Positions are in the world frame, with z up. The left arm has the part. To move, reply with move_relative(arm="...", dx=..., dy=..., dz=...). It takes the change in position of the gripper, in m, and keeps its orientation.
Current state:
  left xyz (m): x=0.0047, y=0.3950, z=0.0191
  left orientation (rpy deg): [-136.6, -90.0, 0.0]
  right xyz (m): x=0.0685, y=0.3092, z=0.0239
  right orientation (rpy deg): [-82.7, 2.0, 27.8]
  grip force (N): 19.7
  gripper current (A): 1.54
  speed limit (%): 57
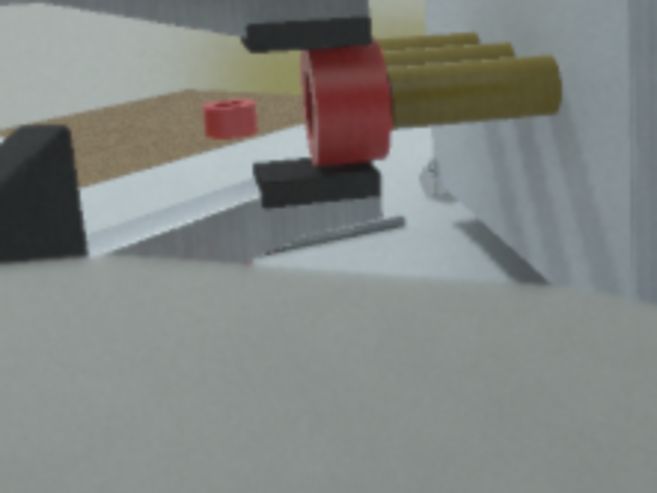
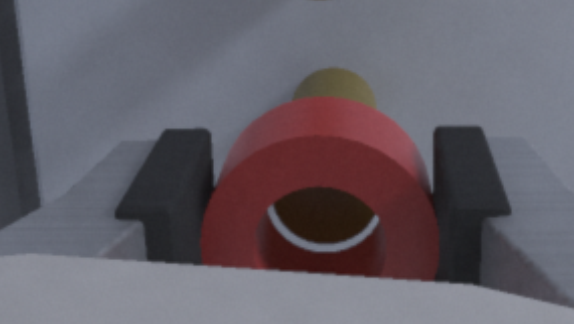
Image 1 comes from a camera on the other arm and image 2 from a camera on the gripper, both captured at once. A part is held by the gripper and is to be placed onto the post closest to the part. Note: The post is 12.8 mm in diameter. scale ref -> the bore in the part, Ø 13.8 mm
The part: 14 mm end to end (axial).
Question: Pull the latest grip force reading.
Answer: 19.7 N
